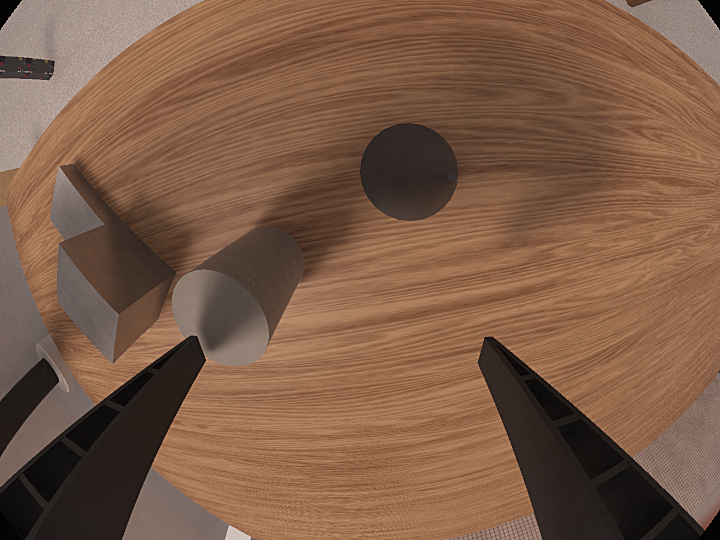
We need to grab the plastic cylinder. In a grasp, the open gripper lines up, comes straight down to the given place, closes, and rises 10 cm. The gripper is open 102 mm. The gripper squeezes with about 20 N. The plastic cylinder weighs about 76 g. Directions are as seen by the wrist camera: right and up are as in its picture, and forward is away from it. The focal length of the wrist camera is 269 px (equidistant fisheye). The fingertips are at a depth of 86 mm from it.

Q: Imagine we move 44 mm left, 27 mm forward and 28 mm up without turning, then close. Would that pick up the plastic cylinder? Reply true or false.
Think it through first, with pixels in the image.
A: Open fingertips: [160, 272] and [355, 269]
Their height above the table: 32 mm
Way in: clear.
The fingers overlap it by 32 mm from their tips.
Width at the pads: 40 mm
Once gripped, the pads press on it head-on.
Weight: about 76 g
Center of mass: [247, 285], 7 mm horizontally from the middle of where it's gripped
The pads can hold that.
Answer: true
